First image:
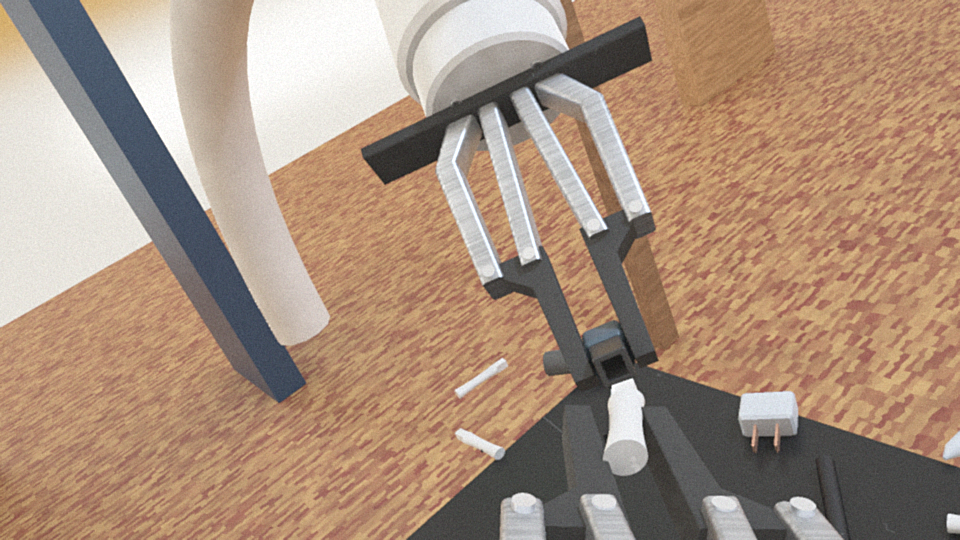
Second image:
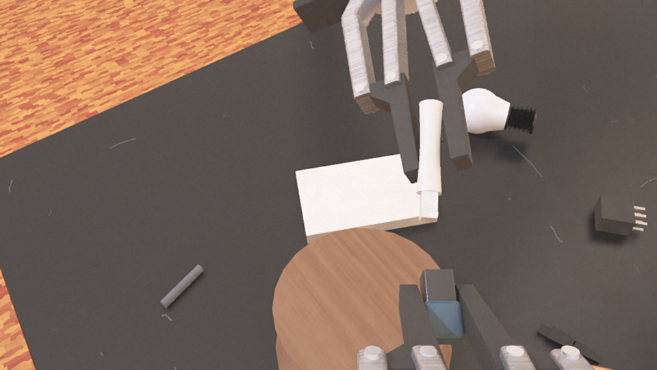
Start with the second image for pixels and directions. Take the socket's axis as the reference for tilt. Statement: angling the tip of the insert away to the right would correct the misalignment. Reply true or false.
true
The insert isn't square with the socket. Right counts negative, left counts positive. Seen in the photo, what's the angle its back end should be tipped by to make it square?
7°
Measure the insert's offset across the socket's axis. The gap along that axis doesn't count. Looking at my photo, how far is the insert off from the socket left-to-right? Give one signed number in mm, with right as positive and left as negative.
-0.9 mm
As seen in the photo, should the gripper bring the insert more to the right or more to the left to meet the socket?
It should bring it more to the right.
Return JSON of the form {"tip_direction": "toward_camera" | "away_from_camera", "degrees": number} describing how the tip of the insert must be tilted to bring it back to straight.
{"tip_direction": "toward_camera", "degrees": 7}
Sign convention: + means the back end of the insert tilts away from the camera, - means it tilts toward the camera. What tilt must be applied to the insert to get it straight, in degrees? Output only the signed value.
+7
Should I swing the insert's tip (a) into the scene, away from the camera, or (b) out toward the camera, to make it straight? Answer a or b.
b
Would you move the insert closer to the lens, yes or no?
No
